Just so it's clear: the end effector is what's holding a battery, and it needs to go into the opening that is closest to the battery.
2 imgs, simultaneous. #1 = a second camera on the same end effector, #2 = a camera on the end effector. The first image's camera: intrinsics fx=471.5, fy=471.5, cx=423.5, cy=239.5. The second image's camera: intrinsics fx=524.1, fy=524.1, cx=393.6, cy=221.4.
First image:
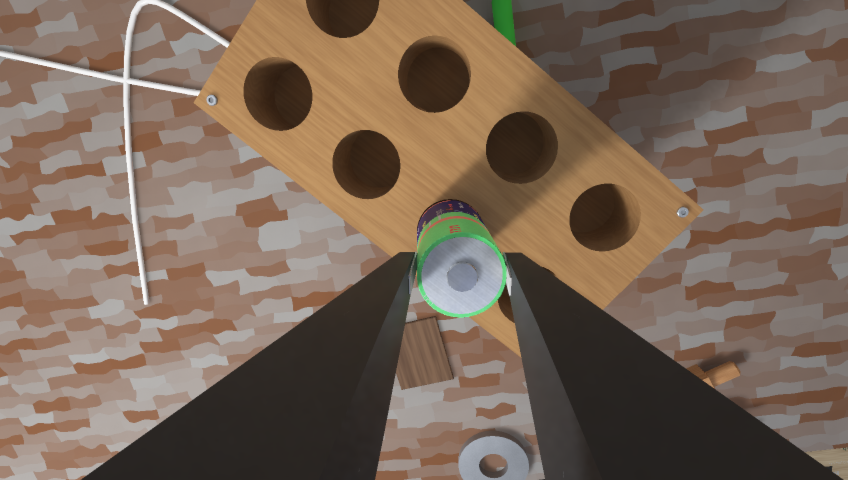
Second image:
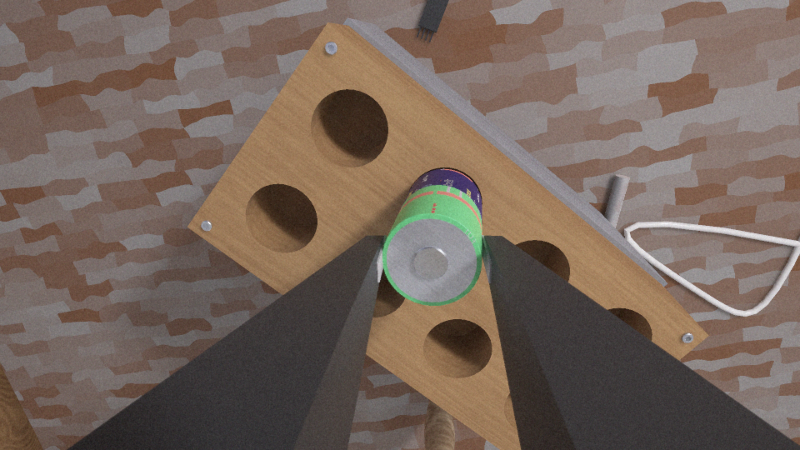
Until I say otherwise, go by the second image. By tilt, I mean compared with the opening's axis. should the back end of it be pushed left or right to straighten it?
right
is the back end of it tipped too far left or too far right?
left
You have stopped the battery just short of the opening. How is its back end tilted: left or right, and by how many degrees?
Left, 4.8°
